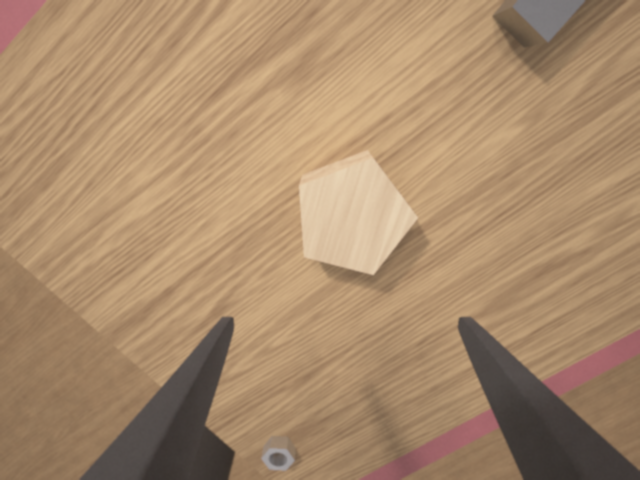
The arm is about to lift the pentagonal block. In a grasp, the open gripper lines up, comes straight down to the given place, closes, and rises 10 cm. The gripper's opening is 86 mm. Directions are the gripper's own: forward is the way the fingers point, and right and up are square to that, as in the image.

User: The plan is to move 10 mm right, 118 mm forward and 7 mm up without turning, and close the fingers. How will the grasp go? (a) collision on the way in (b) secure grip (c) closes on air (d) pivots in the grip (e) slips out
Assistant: b

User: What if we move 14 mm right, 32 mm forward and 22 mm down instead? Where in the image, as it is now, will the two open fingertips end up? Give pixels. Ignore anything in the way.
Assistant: [280, 325] and [460, 325]

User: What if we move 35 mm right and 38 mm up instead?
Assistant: [323, 228] and [572, 227]
